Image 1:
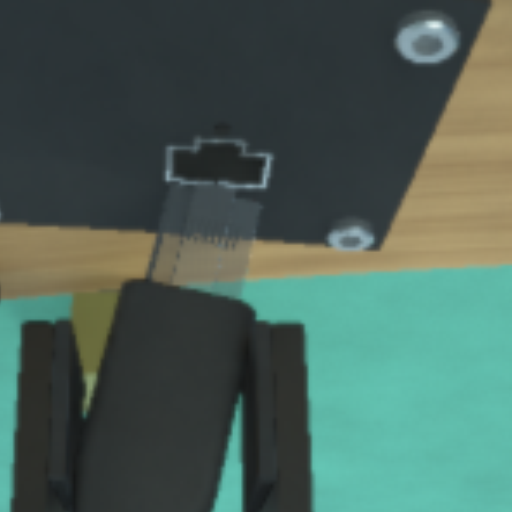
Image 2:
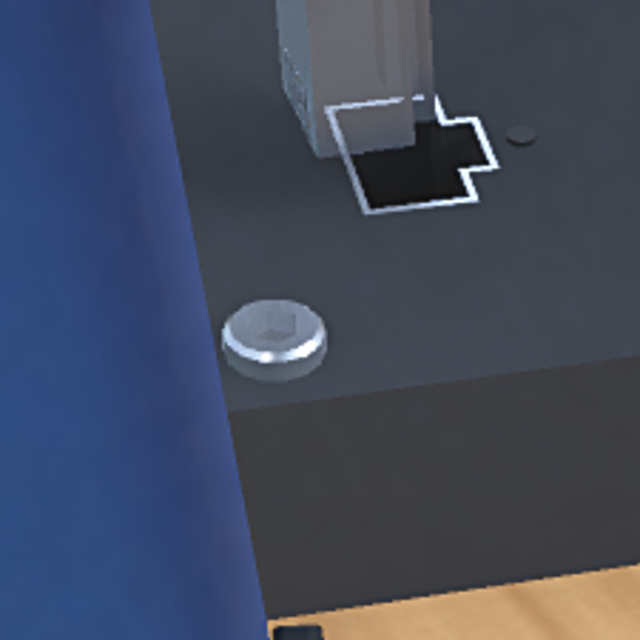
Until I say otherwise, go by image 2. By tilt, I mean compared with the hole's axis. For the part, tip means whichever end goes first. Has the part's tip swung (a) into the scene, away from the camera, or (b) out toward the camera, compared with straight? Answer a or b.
b

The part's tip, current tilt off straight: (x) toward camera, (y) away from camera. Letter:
x

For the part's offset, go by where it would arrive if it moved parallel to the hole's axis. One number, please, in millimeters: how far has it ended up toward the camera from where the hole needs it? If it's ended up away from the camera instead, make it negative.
+0.8 mm

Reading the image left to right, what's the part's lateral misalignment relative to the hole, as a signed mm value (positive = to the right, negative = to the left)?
-3.5 mm

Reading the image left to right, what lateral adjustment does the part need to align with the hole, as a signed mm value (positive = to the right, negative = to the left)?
+3.5 mm

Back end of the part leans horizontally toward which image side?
Left

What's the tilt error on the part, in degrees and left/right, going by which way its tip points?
3° right

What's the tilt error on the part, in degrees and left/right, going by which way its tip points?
3° right
